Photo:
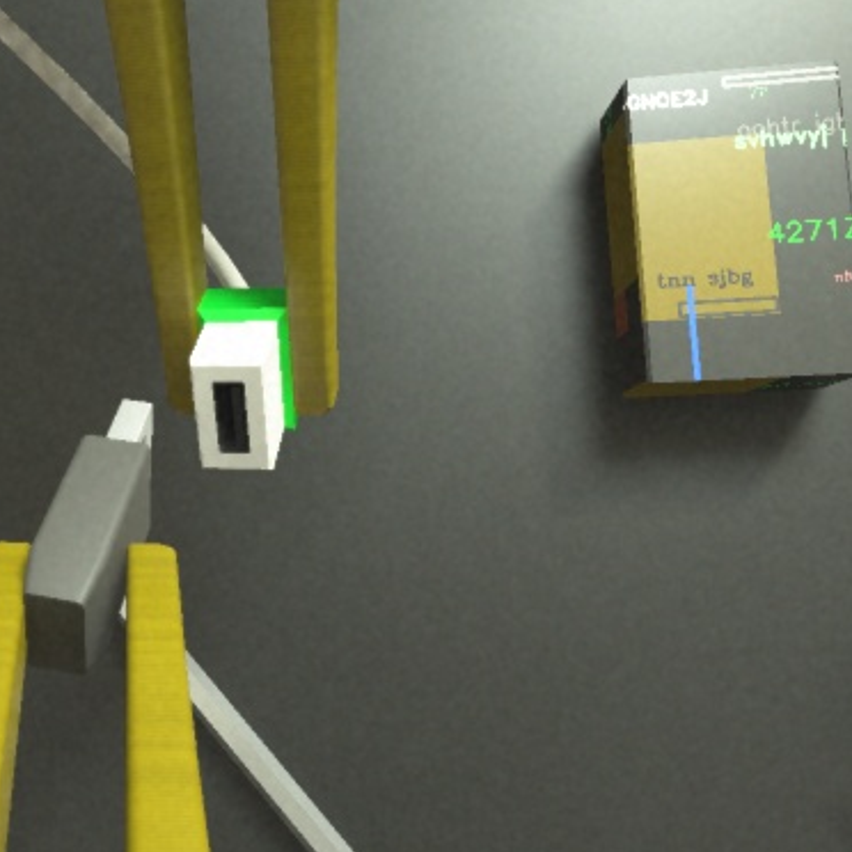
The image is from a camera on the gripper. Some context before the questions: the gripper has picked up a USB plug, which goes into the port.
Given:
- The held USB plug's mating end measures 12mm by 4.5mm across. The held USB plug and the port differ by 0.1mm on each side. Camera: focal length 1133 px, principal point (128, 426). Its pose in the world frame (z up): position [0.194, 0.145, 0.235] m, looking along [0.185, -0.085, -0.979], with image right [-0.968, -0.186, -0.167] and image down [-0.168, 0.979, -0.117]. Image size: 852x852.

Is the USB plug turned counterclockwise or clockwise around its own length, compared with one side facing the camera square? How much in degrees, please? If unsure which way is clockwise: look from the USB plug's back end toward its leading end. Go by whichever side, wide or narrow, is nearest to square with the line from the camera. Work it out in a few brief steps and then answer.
Across its leading end, its midline runs from (122, 431) to (152, 435)
Square to the camera, that would run from (123, 427) to (151, 439)
So it's rolled about 17° counterclockwise
So: Counterclockwise, 17°

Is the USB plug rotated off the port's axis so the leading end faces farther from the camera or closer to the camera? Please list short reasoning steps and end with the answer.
If it were straight, the USB plug would be seen about 35° from end-on
It's seen about 38° from end-on
Its back end leans 38 - 35 = 3° farther from the camera, so its leading end points closer to the camera
So: Closer

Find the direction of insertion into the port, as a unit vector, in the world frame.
[0.00, -0.62, -0.78]

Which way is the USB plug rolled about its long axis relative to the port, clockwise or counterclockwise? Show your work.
Across its leading end, its midline runs from (122, 431) to (152, 435)
Matched to the port, that would run from (122, 433) to (151, 434)
So it's rolled about 9° clockwise
So: Clockwise

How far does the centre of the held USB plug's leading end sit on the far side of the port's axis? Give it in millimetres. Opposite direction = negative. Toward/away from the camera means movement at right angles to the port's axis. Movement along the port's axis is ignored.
7.2

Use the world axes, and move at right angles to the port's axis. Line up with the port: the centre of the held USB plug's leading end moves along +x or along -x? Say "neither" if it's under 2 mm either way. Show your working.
Move right ≈ 12.0 mm, along [-0.97, 0.19, -0.15]
Move farther from the camera ≈ -7.2 mm, along [0.25, 0.76, -0.60]
x: 12.0 × -0.97 + -7.2 × 0.25 = -13.4 mm
So: -x

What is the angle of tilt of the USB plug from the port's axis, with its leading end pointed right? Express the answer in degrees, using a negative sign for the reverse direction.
-1

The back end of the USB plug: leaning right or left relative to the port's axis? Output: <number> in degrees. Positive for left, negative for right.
-1
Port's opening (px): (231, 418)
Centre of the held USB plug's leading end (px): (137, 433)
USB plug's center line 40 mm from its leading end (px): (59, 623)
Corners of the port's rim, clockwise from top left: (211, 381), (244, 381), (250, 453), (219, 453)
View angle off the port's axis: 32°
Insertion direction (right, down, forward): [0.25, -0.52, 0.82]
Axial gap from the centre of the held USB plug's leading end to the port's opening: 2.3 mm
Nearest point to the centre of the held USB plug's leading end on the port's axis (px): (228, 426)
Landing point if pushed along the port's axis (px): (140, 425)
